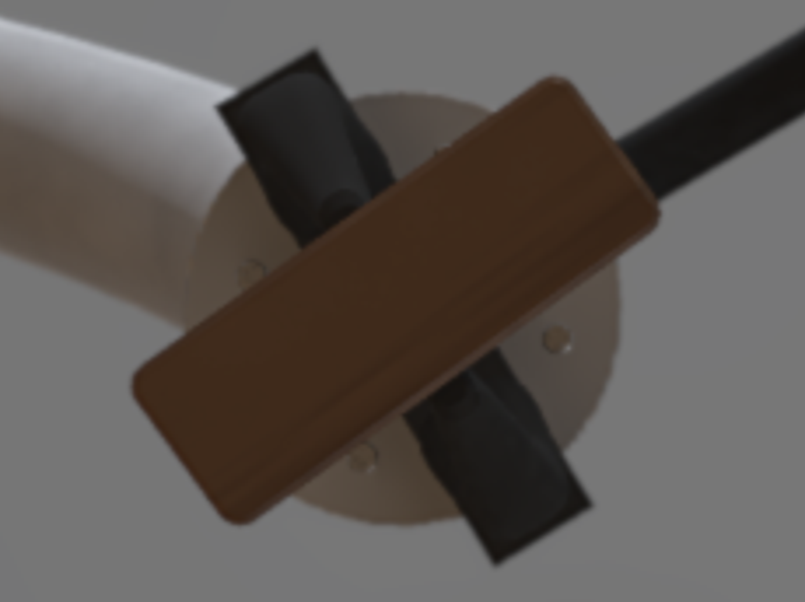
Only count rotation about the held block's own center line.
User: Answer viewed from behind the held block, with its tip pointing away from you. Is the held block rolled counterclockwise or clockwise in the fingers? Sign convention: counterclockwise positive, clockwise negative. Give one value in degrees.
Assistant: -5
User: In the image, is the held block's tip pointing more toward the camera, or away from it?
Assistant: Toward
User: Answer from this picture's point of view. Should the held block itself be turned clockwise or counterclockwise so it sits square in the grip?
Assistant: Clockwise
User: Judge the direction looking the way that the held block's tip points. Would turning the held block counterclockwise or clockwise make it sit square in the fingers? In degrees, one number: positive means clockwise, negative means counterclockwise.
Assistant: -5
